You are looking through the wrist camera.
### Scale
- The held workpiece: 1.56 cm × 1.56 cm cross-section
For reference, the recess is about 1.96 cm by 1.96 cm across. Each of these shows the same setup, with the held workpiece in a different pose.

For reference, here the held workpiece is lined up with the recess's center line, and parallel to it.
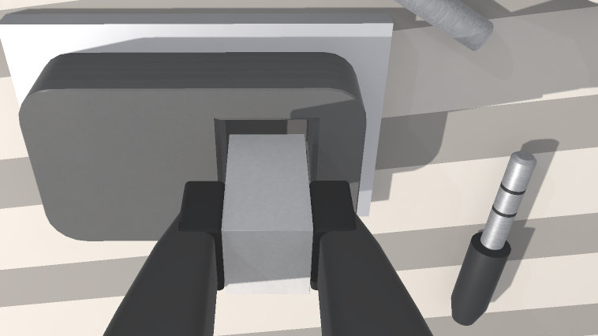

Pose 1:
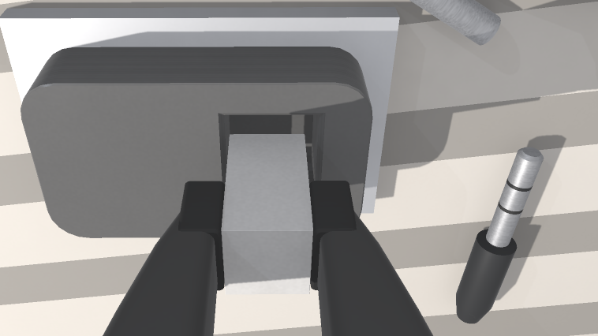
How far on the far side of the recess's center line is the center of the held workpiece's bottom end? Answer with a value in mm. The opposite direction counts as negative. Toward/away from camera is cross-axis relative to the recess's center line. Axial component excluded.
2
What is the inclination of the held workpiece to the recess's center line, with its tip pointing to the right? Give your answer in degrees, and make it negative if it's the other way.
0
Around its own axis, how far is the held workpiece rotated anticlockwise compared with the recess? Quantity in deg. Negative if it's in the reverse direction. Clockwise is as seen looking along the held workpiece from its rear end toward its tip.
0
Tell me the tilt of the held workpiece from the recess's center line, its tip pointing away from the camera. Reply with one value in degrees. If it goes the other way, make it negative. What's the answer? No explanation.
0
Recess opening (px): (271, 157)
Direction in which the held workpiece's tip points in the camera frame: [0.00, -0.62, 0.78]

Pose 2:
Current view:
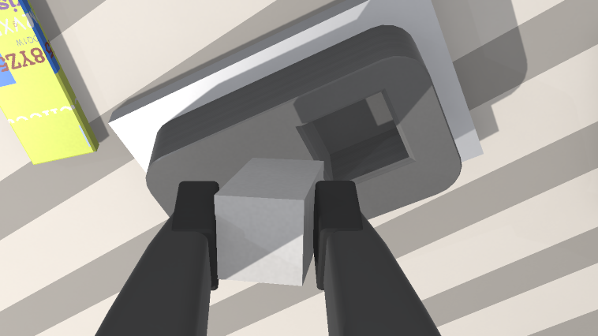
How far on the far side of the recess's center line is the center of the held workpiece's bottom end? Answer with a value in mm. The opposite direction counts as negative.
0
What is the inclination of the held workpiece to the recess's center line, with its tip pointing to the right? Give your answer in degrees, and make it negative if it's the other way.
8
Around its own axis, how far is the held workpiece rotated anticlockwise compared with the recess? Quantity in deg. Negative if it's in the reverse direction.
-25
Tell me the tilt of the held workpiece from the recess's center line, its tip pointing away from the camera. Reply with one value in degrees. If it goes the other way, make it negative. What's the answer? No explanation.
23
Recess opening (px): (356, 144)
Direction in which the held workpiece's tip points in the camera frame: [0.19, -0.28, 0.94]
